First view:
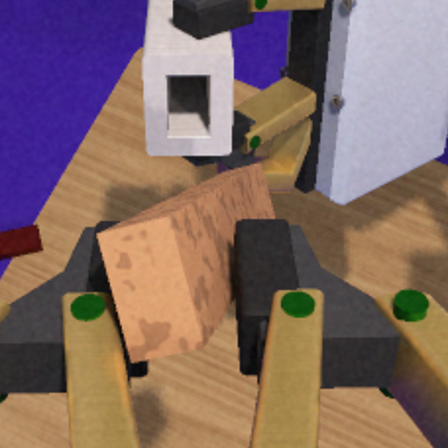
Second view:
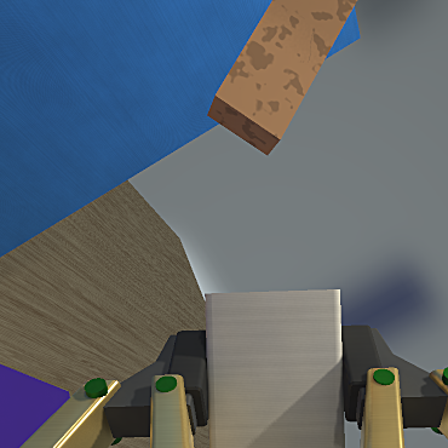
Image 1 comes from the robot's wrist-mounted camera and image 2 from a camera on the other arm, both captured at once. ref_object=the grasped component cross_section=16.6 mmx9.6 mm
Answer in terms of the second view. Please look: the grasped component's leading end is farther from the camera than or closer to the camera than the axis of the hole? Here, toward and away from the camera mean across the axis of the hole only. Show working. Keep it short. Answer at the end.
The second view: tip at [242, 127], hole at [272, 293]
The first view: tip at [250, 200], hole at [188, 107]
Let g be the gap along the axis, d the offset away from the second view's camera, and s the offset to the right in the second view
s ≈ -5.9 mm
In the second view it looks 37.7 mm out along the axis: 1.0 g - 0.04 d = 37.7
In the first view it looks 15.0 mm across the axis (right is positive): -1.0 d - 0.03 s = 15.0
Solving: g = 37.1 mm, d = -14.8 mm
Final answer: closer
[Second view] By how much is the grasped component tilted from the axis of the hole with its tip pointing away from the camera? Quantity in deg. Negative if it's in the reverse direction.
-13
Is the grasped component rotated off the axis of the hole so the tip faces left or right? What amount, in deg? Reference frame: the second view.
28° left
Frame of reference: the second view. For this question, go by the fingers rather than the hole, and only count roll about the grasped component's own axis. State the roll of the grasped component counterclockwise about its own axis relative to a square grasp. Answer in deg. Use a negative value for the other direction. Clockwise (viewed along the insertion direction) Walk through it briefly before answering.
Across its tip, its midline runs from [210, 105] to [273, 148]
Square in the fingers, that would run from [210, 110] to [275, 143]
So it's rolled about 14° counterclockwise
Final answer: 14
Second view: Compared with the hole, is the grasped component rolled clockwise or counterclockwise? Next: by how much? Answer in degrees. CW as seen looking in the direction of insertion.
17° counterclockwise
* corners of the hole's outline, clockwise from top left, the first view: [166, 76], [209, 76], [209, 136], [168, 136]
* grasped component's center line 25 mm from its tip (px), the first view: [235, 213]
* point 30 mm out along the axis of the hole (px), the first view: [188, 165]
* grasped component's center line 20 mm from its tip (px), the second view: [281, 60]
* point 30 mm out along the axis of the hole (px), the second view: [268, 176]
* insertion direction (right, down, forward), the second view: [0.03, 1.00, -0.01]
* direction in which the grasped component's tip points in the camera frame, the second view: [-0.44, 0.87, -0.22]
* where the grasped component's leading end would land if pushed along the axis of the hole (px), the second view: [247, 291]
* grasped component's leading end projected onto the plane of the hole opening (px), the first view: [241, 124]
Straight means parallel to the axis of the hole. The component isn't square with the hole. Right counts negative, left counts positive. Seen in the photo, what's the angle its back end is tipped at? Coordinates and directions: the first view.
10°
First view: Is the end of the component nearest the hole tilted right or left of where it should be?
right
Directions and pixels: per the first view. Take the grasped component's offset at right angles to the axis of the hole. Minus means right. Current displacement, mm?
-14.6 mm
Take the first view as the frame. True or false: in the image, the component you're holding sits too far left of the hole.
False
